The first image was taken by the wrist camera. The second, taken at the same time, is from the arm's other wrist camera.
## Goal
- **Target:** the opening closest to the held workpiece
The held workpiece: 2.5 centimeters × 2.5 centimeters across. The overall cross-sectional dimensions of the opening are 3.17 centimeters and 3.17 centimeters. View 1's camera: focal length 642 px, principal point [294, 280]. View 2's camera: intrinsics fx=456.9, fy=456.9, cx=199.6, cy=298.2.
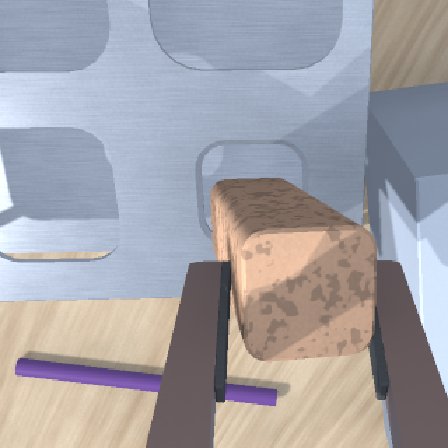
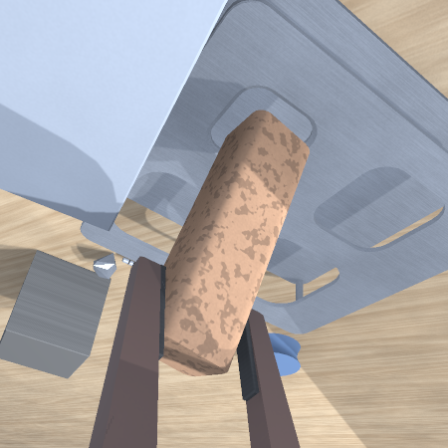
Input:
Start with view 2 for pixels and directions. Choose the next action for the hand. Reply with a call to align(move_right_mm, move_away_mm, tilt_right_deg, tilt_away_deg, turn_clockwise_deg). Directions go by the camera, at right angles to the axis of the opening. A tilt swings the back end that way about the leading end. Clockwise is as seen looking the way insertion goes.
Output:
align(-2.7, 3.6, 14, -5, -1)
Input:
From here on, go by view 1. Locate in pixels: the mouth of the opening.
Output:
[252, 194]
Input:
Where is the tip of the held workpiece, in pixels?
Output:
[252, 219]
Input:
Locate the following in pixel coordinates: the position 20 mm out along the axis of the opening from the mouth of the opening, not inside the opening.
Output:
[251, 218]
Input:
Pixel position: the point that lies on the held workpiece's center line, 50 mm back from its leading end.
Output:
[279, 254]
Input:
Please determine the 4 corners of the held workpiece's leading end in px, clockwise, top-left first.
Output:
[212, 181], [289, 179], [290, 254], [215, 258]
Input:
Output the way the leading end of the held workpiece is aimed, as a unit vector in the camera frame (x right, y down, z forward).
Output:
[-0.19, -0.25, 0.95]
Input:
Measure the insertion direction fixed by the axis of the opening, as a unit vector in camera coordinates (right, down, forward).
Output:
[-0.04, -0.46, 0.89]
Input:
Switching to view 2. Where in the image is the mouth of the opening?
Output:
[259, 136]
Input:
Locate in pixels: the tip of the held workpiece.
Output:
[266, 145]
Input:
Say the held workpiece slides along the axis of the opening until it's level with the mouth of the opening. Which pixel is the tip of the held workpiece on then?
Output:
[268, 128]
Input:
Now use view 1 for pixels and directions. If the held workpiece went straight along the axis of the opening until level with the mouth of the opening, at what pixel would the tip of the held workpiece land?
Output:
[252, 208]
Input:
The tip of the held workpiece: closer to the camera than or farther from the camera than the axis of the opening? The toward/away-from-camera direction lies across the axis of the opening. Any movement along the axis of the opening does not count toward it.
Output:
farther
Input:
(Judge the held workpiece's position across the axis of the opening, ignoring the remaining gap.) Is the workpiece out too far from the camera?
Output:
Yes
